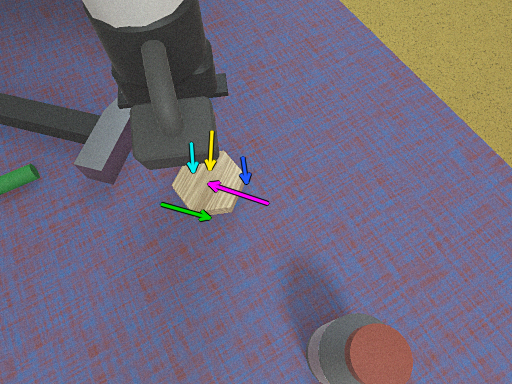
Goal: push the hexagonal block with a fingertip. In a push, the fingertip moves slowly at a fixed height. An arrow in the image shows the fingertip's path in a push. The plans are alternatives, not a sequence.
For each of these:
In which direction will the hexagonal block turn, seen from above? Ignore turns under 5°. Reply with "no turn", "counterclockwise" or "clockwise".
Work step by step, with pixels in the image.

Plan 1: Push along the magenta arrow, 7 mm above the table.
Center of mass: (209, 183)
Path: (267, 203) to (209, 184)
Looking along the push, its line passes 1 mm left of the center of mass.
That leaves almost no lever to turn it.
Answer: no turn

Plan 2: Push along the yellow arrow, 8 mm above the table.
Center of mass: (209, 183)
Path: (212, 131) to (209, 168)
The line of the push goes through the center of mass.
That leaves almost no lever to turn it.
Answer: no turn
